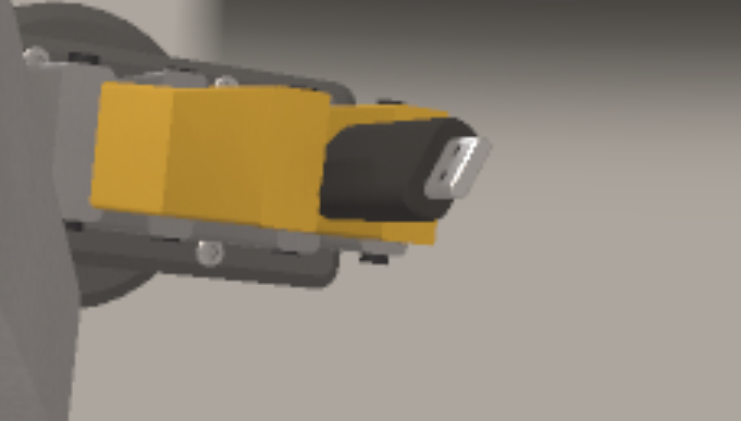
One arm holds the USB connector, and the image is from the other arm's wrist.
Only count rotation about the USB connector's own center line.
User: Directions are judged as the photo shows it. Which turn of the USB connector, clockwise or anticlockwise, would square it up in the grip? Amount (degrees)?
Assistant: anticlockwise, 26 deg
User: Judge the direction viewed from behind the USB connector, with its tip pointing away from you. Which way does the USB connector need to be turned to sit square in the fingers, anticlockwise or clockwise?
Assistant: clockwise
